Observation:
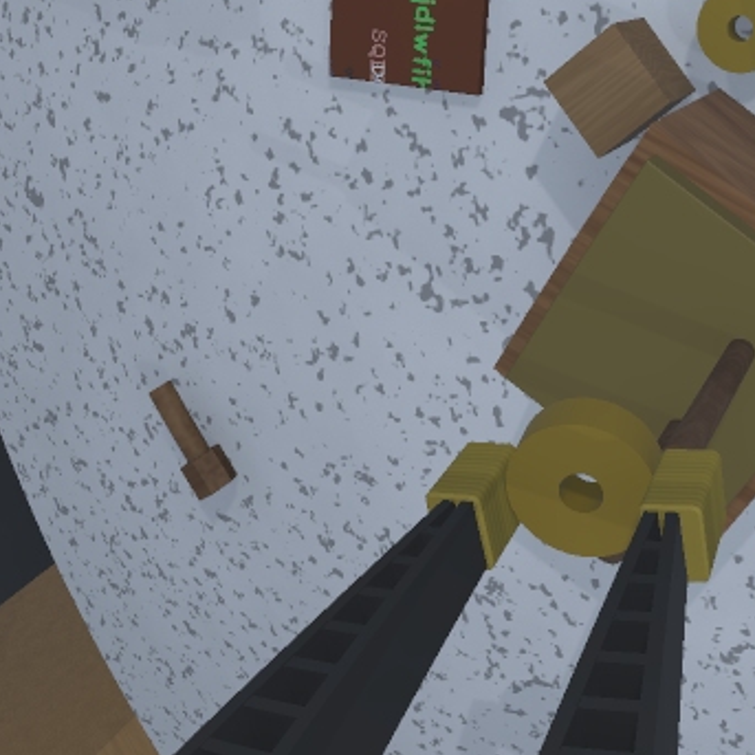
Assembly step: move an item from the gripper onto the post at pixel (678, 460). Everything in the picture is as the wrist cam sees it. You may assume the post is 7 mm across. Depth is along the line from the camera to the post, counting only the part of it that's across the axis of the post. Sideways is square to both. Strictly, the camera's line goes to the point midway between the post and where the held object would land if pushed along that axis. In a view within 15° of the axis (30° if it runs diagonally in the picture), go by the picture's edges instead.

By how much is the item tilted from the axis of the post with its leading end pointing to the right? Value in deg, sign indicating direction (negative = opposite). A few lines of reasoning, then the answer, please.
Leading end at (591, 463)
10 mm back along its center line: (581, 493)
If it were straight, that would be at (571, 491)
The difference has a component of 9.4 px to the right
At about 6.1 px/mm, that's 9.4 / 6.1 = 1.5 mm
Its back end leans asin(1.5 / 10) = 9° that way, so its leading end points to the left
=> -9

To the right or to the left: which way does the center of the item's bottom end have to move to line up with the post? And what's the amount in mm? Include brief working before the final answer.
Leading end at (591, 463), post at (678, 460)
Gap along the axis ≈ 17.5 mm
Pushed straight on, it lands at (623, 419)
Its miss has a component of 68.0 px to the left
Scale that way ≈ 5.32 px/mm
Offset = 68.0 / 5.32 = 12.8 mm
=> Right, 12.8 mm

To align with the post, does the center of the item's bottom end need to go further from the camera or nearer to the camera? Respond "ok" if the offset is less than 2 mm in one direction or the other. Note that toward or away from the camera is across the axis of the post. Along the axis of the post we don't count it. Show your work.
Leading end at (591, 463), post at (678, 460)
Gap along the axis ≈ 17.5 mm
Pushed straight on, it lands at (623, 419)
Its miss has a component of 3.7 px nearer to the camera
Scale that way ≈ 4.38 px/mm
Offset = 3.7 / 4.38 = 0.8 mm
=> ok
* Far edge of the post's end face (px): (669, 473)
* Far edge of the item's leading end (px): (560, 514)
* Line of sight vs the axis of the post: 33 degrees
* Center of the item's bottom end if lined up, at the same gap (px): (651, 507)
